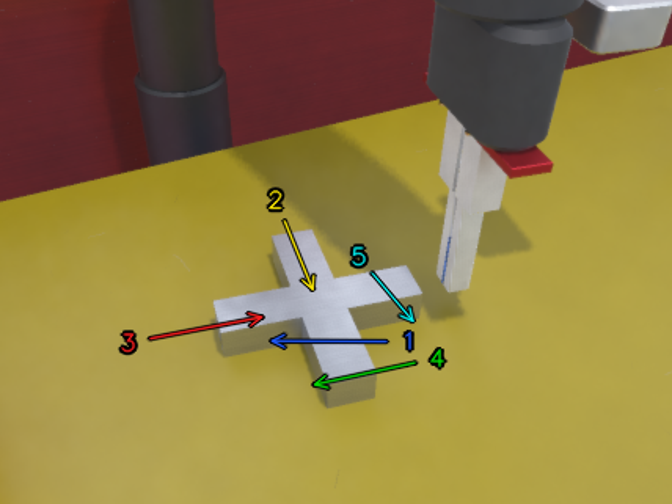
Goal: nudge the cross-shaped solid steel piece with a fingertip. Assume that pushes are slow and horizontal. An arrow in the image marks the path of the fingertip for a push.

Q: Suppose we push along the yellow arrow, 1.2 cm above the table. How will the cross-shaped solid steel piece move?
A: It slides along with almost no turn.
